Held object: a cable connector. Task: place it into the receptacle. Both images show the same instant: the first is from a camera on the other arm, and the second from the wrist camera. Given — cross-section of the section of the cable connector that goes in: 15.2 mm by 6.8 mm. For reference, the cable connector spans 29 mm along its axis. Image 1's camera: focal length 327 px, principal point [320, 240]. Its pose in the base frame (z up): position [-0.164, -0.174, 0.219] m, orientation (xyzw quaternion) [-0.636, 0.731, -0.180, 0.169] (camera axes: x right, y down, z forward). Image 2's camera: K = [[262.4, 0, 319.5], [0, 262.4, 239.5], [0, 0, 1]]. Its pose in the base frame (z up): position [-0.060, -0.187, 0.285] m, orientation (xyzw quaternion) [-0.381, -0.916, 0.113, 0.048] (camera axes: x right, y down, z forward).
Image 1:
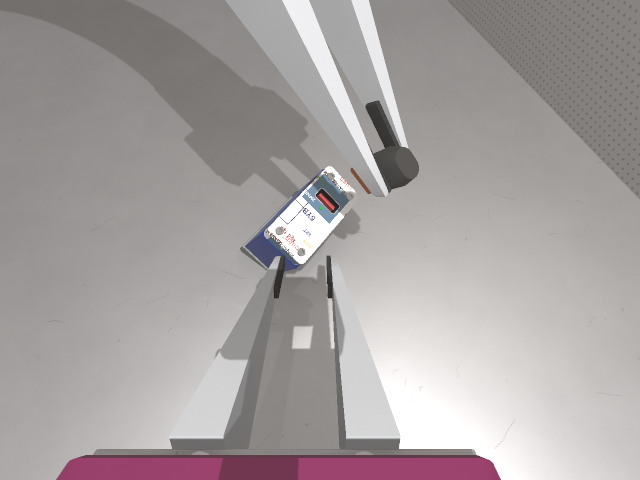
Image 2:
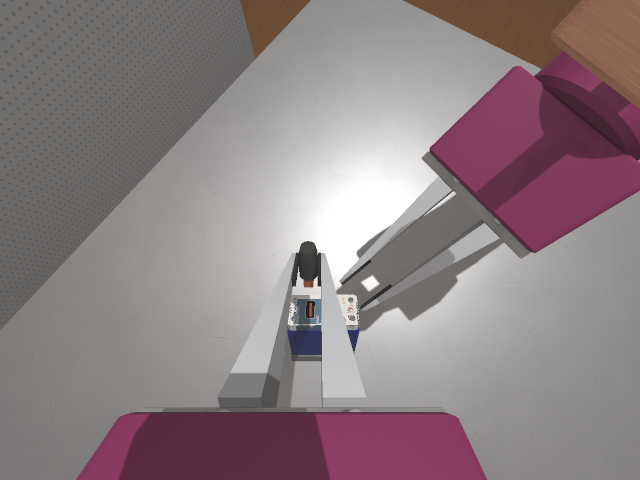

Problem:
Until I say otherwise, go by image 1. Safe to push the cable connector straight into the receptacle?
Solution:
No. Tilt the cable connector's back end 7 degrees to the left and 6 degrees toward the top of the picture, pivoting on its tip. Then push it straight in.
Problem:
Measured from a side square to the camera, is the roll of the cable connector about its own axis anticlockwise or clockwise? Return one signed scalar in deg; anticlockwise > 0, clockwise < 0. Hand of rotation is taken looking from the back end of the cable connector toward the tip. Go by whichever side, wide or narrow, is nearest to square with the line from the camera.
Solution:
24
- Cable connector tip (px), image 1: [362, 178]
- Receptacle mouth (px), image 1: [327, 201]
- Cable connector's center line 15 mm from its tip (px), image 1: [383, 171]
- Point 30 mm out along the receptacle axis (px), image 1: [351, 185]
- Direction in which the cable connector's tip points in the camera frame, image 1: [-0.49, 0.04, 0.87]
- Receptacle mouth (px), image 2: [310, 309]
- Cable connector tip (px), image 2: [309, 279]
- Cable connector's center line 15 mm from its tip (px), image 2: [308, 264]
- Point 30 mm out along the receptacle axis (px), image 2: [309, 288]
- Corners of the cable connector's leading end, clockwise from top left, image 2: [304, 272], [313, 272], [313, 287], [303, 287]
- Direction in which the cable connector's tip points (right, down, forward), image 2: [0.00, 0.80, 0.60]
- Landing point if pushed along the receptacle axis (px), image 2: [310, 309]
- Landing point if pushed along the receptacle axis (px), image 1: [327, 201]
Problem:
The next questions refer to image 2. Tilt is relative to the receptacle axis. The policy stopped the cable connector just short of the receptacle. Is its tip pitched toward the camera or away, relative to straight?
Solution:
Its tip is pitched toward the camera.
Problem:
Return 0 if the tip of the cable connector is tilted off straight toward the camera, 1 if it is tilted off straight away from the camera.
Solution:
0
